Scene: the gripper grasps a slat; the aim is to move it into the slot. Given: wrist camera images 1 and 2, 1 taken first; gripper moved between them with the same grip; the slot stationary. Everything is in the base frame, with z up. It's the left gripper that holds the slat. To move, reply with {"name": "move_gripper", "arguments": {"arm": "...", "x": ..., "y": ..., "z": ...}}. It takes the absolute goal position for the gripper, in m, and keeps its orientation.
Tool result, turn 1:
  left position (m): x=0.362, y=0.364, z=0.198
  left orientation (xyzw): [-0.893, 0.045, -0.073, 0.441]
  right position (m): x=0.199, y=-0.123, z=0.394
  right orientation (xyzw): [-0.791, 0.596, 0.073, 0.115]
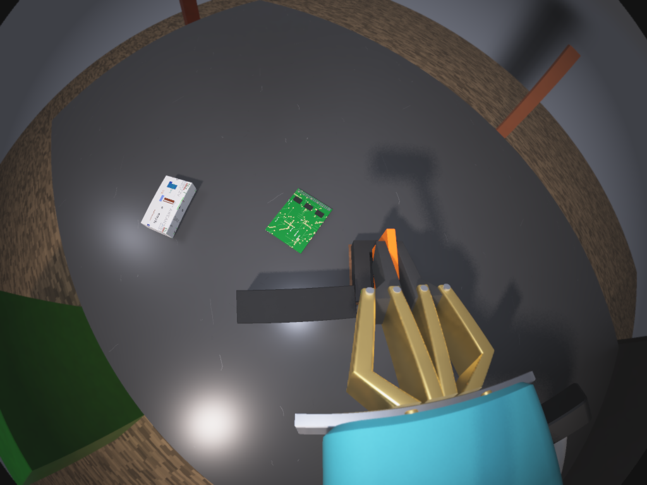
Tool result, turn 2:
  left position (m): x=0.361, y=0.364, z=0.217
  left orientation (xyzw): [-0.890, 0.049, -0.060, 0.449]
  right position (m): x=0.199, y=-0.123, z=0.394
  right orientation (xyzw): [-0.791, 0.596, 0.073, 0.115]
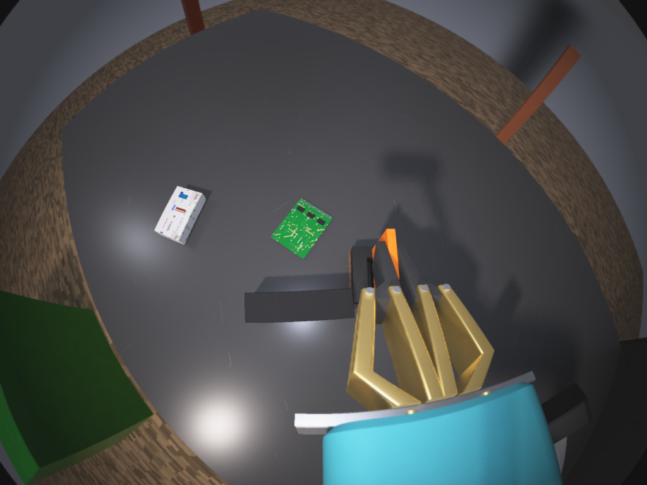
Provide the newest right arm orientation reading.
[-0.791, 0.596, 0.073, 0.115]
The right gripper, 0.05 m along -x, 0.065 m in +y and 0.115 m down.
{"name": "move_gripper", "arguments": {"arm": "right", "x": 0.149, "y": -0.058, "z": 0.279}}
